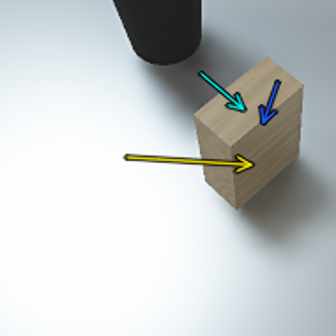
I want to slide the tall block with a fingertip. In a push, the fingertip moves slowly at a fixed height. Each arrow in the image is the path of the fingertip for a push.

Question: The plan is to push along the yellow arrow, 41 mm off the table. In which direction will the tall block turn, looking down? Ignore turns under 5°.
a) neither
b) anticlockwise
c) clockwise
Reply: b

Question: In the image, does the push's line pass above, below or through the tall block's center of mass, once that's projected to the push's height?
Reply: Below it

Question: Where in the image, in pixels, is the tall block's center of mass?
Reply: [251, 136]

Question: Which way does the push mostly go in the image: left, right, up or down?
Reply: right

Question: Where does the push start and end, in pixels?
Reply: From [126, 157] to [251, 164]
